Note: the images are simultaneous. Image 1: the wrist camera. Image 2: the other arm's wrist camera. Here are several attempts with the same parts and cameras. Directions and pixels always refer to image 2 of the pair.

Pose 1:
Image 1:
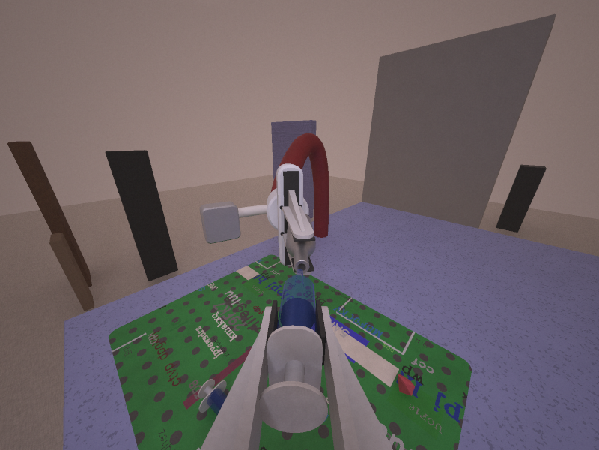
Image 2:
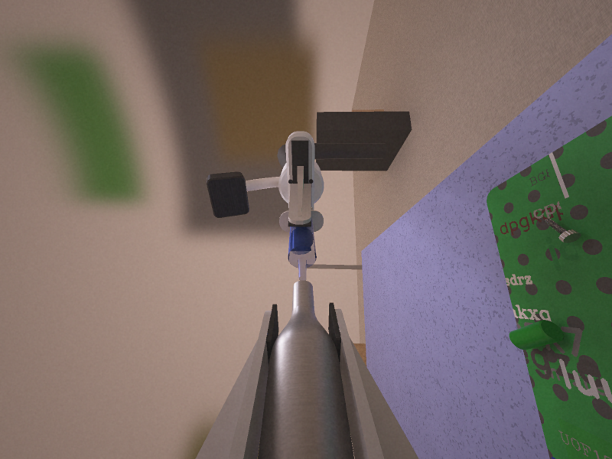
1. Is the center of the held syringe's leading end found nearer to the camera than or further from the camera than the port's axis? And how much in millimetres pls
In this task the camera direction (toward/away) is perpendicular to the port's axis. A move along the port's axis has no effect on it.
2 mm nearer
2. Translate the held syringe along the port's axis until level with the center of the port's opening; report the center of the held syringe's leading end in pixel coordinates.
[302, 285]

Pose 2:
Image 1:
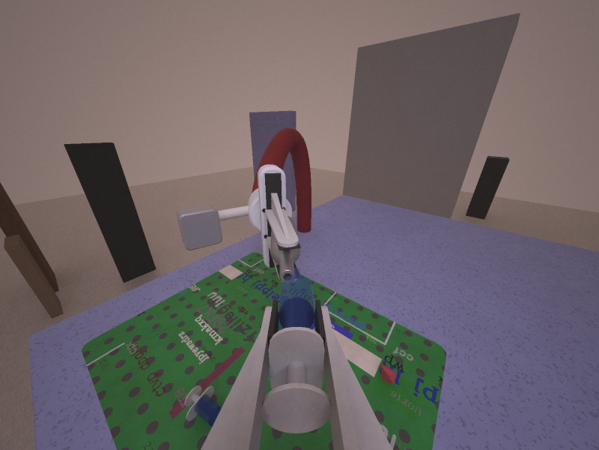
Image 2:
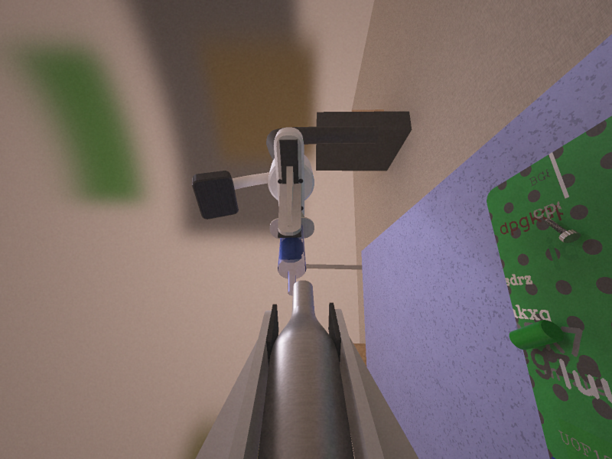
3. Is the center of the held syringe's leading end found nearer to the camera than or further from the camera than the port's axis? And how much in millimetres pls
7 mm further
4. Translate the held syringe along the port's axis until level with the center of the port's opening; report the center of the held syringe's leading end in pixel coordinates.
[291, 295]
